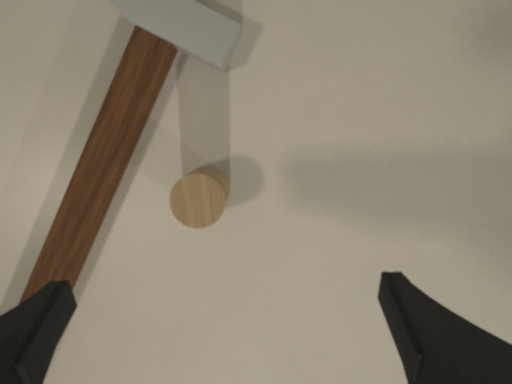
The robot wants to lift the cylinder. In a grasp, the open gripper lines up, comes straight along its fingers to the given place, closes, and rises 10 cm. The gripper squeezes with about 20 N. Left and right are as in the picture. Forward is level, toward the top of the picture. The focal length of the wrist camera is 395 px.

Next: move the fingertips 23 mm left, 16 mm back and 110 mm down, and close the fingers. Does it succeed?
No

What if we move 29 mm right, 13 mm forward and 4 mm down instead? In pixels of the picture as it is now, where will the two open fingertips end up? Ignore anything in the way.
(176, 243) and (476, 234)

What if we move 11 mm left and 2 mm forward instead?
(35, 287) and (341, 279)

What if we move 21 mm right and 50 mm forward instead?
(141, 112) and (470, 102)

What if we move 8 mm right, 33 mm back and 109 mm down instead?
(180, 267) and (331, 263)

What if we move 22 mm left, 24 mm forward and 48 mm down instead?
(69, 184) and (288, 177)

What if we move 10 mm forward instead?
(71, 258) and (380, 250)
